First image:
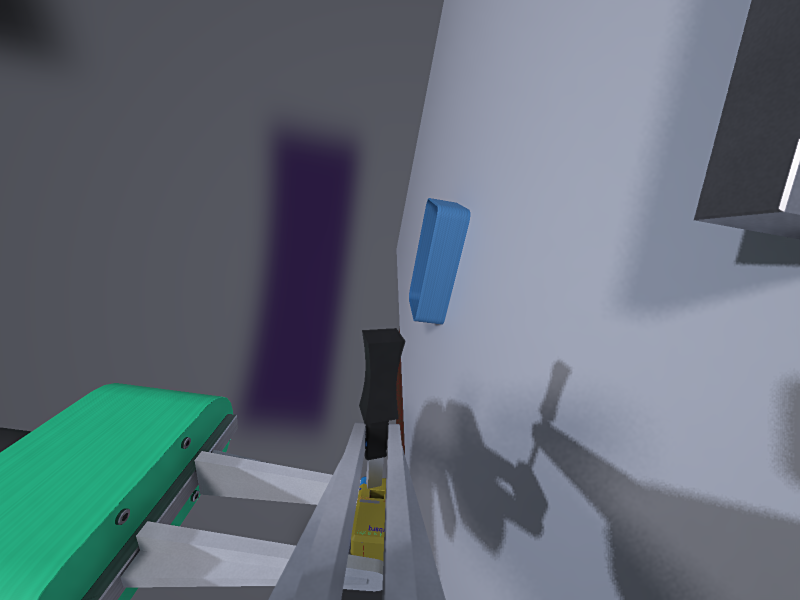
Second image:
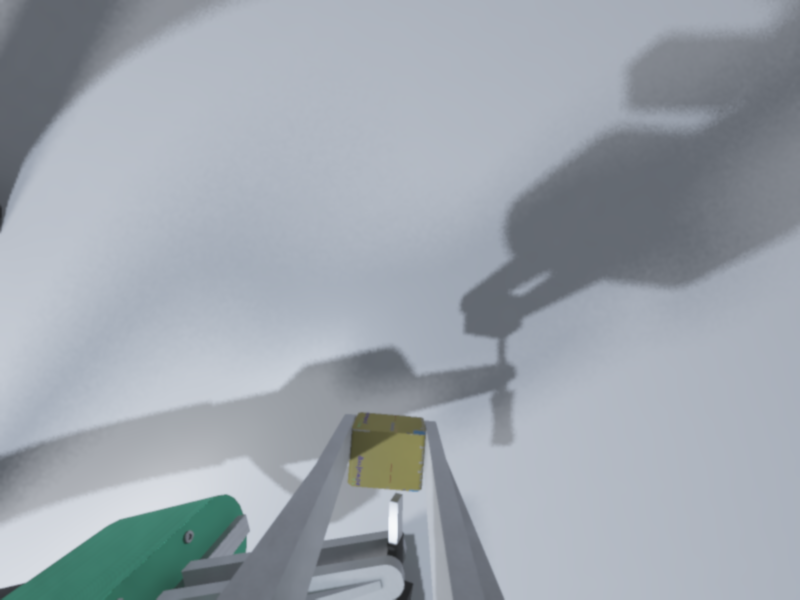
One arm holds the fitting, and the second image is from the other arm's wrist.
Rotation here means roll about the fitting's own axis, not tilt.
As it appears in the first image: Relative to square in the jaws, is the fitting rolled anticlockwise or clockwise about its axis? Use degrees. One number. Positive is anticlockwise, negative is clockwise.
17.2
